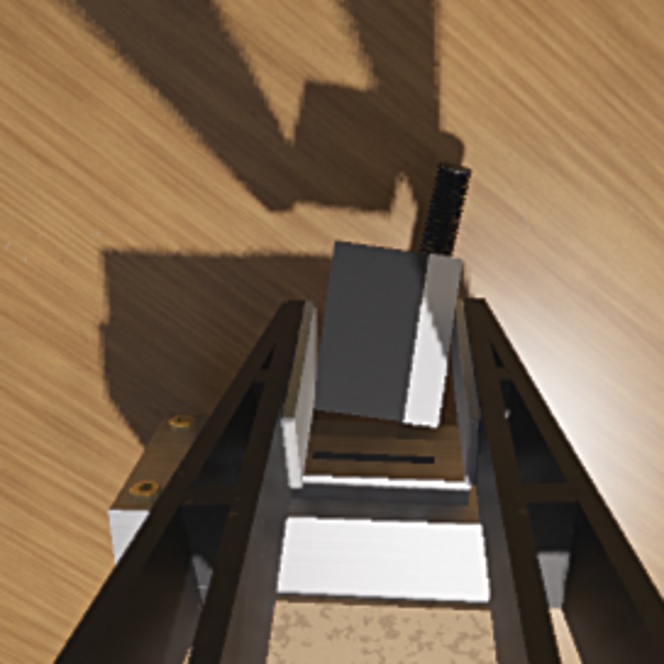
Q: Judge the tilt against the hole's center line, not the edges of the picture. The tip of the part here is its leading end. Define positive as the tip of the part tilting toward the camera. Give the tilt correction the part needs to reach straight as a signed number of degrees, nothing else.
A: -17
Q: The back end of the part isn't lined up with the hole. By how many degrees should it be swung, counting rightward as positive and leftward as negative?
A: -6°
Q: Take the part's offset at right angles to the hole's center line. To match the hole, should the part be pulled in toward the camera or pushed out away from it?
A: Pushed out
